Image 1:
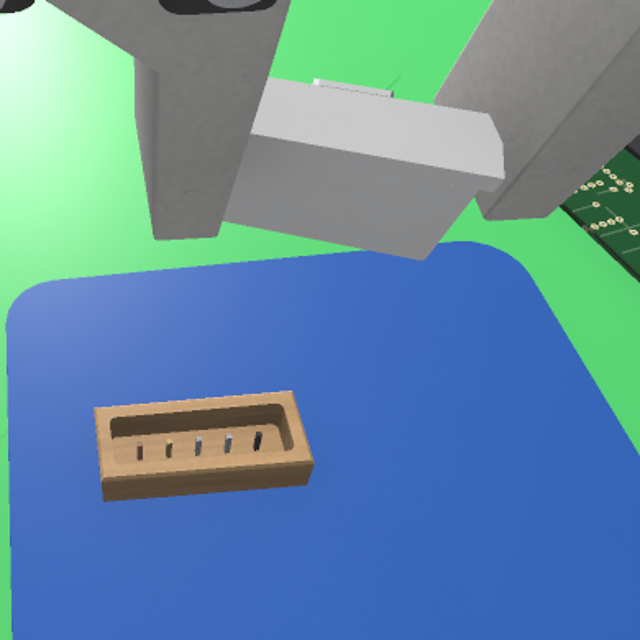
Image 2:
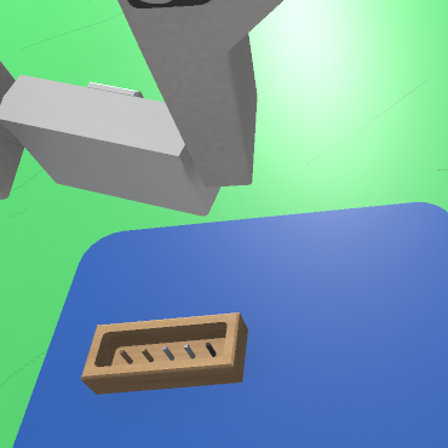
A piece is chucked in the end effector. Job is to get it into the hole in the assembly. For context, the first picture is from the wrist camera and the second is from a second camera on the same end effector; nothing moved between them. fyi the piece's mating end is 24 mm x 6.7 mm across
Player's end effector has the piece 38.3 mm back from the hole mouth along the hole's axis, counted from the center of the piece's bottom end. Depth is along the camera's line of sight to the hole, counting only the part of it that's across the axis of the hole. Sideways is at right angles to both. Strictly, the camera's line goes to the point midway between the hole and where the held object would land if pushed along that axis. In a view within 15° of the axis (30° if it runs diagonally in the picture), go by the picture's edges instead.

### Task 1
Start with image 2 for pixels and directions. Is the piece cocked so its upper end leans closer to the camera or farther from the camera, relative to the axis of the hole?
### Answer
closer
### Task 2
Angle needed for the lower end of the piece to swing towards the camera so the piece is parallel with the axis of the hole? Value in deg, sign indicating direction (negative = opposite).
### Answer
11
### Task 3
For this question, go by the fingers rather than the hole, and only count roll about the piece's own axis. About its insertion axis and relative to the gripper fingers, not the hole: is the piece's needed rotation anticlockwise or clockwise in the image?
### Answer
anticlockwise
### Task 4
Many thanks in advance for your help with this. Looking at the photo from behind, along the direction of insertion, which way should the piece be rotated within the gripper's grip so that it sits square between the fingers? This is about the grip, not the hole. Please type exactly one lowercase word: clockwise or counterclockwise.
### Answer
counterclockwise
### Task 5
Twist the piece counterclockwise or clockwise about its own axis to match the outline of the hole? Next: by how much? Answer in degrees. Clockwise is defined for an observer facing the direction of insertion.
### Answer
counterclockwise, 18 deg
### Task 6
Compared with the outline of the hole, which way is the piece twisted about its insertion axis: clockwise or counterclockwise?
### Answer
It's twisted clockwise.
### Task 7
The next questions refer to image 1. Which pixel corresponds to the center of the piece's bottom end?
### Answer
(307, 213)
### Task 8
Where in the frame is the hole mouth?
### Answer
(199, 433)
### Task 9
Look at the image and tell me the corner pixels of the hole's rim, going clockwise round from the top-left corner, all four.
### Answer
(108, 417), (282, 402), (295, 450), (114, 465)
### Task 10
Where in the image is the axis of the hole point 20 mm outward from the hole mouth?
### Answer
(208, 353)
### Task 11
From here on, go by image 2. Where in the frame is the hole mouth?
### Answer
(161, 344)
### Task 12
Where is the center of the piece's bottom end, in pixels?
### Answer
(139, 181)
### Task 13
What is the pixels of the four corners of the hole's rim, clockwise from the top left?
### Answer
(103, 332), (227, 321), (223, 356), (93, 367)
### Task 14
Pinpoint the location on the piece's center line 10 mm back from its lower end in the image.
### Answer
(111, 138)
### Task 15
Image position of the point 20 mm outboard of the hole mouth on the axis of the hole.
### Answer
(117, 284)
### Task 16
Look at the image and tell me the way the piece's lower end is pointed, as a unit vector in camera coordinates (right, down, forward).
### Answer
[0.03, 0.52, 0.85]
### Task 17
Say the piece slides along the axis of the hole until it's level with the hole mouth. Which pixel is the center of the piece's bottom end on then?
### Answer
(217, 319)
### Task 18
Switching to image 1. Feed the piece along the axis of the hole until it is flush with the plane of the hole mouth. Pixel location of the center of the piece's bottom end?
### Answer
(265, 399)
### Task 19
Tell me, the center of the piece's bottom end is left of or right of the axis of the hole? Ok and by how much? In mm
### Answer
right, 8.0 mm
